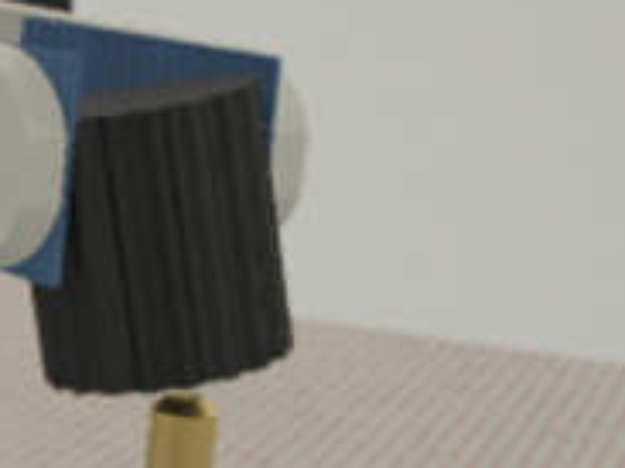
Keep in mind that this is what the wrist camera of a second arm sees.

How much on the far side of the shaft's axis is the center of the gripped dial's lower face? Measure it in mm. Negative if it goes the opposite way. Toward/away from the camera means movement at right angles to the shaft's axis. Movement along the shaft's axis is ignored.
-1.8
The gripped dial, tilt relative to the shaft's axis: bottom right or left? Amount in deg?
Right, 13°
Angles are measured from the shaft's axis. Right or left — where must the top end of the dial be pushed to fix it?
It must be pushed to the right.
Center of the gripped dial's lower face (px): [168, 362]
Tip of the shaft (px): [185, 394]
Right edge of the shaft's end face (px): [204, 396]
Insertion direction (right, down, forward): [-0.06, 0.97, 0.22]
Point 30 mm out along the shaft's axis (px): [220, 57]
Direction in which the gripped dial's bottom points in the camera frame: [0.17, 0.96, 0.20]
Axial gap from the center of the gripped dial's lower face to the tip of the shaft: 3.2 mm
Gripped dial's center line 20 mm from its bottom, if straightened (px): [190, 136]
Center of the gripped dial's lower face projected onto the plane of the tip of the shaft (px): [164, 397]
